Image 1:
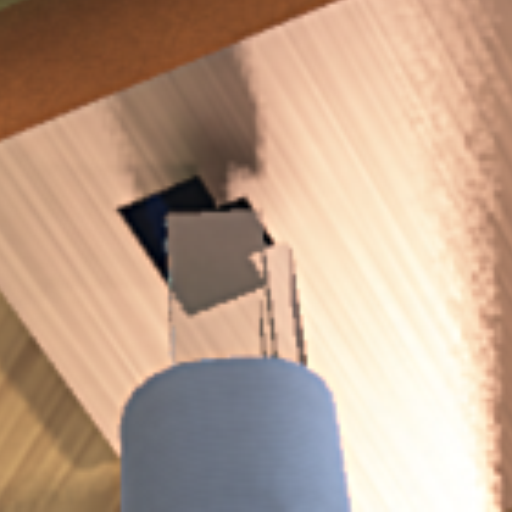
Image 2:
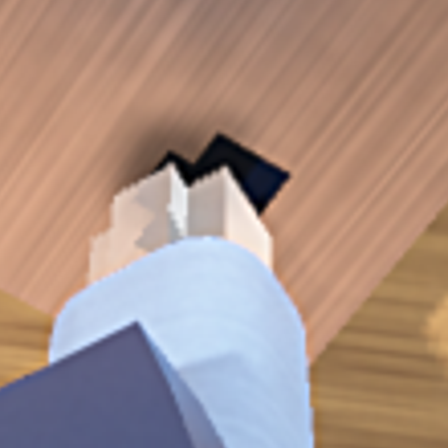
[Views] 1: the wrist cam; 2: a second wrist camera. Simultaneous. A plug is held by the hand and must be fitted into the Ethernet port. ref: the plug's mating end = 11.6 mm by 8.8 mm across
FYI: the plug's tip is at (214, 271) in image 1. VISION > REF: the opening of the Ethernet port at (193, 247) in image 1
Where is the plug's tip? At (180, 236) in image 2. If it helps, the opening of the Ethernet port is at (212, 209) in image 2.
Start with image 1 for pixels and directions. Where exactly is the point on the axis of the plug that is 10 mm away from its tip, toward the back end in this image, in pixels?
(223, 383)
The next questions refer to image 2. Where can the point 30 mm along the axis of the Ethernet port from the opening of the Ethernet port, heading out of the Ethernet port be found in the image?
(217, 446)
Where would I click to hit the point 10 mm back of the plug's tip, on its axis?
(179, 302)
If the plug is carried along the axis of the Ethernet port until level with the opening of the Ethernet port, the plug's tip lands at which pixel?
(181, 205)
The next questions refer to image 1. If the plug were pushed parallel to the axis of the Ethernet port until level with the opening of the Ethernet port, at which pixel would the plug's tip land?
(213, 227)
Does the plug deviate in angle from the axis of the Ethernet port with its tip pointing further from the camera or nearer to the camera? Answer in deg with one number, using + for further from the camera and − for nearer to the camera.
-1
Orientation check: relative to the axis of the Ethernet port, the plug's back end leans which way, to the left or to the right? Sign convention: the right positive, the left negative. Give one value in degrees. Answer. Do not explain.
3
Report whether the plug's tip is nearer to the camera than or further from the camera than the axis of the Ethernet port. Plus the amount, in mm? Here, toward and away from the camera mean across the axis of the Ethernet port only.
1.9 mm nearer
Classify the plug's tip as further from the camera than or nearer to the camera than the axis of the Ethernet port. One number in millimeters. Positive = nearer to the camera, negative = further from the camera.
1.9
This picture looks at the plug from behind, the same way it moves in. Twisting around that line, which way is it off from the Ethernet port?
Clockwise.
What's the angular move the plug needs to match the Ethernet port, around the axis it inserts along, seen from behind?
26 degrees counterclockwise
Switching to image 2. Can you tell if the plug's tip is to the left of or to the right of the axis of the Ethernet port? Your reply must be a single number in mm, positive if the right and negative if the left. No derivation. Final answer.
-2.4
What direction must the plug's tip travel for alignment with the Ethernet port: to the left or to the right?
Right
